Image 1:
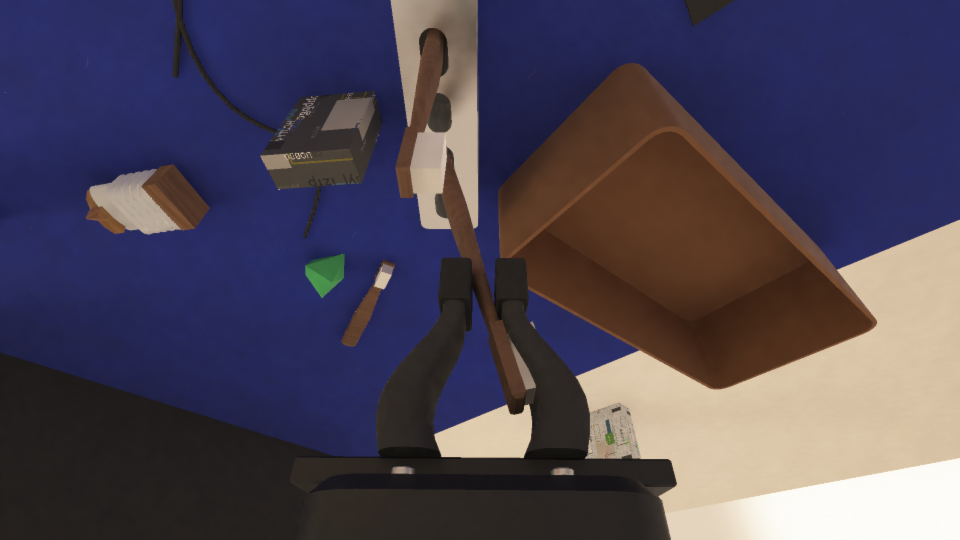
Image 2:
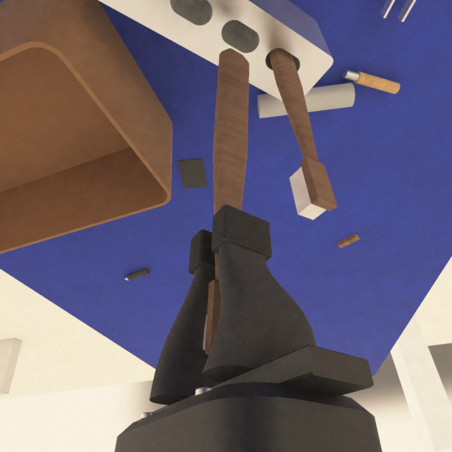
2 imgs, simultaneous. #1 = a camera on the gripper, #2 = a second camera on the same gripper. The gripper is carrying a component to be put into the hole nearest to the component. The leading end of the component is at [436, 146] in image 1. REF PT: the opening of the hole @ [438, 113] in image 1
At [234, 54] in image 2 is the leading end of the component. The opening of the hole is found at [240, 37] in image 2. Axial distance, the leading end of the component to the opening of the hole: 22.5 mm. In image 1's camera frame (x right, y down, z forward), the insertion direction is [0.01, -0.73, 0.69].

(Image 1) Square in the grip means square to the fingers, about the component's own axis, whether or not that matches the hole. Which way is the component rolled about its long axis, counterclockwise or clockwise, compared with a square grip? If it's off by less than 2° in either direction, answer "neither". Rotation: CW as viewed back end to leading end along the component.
neither
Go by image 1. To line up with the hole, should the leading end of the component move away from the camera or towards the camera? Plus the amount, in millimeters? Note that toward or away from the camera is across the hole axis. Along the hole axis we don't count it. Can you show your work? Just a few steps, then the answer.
Image 1: leading end at [436, 146], hole at [438, 113]
Image 2: leading end at [234, 54], hole at [240, 37]
Let g be the gap along the axis, d the offset away from image 1's camera, and s the offset to the right in image 1
s ≈ 1.5 mm
In image 1 it looks 15.3 mm out along the axis: 0.45 g + 0.89 d - 0.01 s = 15.3
In image 2 it looks 6.9 mm out along the axis: 0.47 g - 0.74 d + 0.48 s = 6.9
Solving: g = 22.4 mm, d = 5.9 mm
=> 5.9 mm towards
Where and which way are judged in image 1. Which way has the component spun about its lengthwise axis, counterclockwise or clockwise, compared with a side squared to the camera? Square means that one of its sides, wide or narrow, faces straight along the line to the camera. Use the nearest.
clockwise
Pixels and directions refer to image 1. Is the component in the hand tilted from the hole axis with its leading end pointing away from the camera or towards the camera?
away
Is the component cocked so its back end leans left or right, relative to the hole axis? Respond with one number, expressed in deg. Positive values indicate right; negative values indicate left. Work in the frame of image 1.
13
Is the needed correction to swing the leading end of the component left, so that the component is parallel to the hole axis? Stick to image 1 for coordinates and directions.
no
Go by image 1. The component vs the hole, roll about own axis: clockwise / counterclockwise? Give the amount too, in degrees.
0°
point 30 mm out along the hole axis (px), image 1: [433, 143]
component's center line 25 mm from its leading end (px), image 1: [445, 173]
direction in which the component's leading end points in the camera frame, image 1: [-0.23, -0.69, 0.68]
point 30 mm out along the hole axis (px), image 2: [246, 68]
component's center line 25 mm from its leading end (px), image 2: [232, 93]
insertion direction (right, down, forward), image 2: [-0.07, -0.82, 0.57]
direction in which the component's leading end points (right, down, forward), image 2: [0.04, -0.92, 0.39]
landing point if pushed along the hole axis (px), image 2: [231, 31]
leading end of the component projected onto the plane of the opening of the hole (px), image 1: [439, 124]
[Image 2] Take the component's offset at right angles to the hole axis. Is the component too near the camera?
Yes
